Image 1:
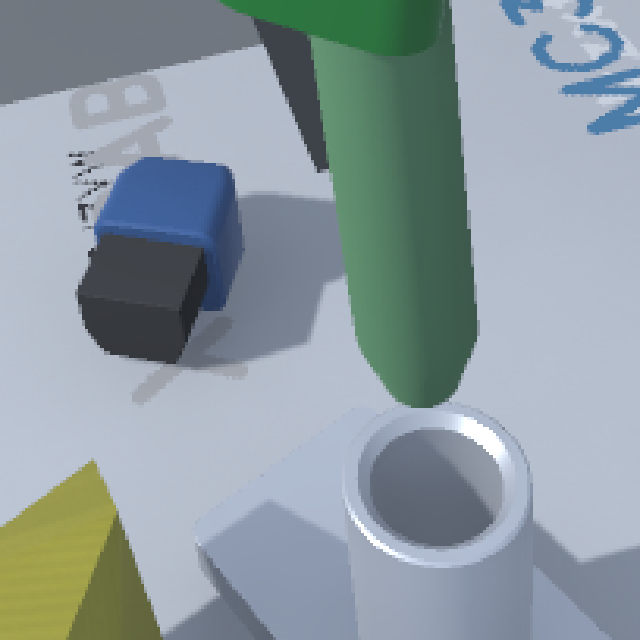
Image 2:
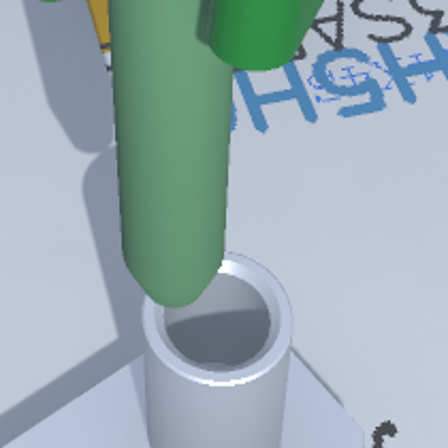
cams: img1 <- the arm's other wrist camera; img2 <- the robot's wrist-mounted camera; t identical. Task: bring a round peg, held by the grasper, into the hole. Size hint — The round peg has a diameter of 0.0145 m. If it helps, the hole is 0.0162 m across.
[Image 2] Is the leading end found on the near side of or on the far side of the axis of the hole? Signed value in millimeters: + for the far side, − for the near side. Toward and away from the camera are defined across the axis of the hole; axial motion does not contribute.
-0.9
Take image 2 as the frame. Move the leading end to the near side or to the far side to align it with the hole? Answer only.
Far side
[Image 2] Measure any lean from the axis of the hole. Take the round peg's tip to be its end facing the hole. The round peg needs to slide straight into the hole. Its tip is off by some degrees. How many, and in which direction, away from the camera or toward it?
2.2 degrees, away from the camera.
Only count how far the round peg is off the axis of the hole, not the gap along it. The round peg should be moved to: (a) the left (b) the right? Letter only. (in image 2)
b
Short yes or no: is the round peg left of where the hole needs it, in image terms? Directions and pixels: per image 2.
Yes
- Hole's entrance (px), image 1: (435, 477)
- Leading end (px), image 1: (421, 376)
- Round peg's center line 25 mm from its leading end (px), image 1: (404, 230)
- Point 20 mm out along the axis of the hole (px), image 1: (430, 367)
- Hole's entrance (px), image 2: (217, 313)
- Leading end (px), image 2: (173, 279)
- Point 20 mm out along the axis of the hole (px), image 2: (219, 239)
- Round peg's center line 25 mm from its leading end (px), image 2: (172, 183)
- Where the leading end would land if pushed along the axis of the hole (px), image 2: (173, 316)
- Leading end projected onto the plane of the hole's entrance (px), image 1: (424, 431)
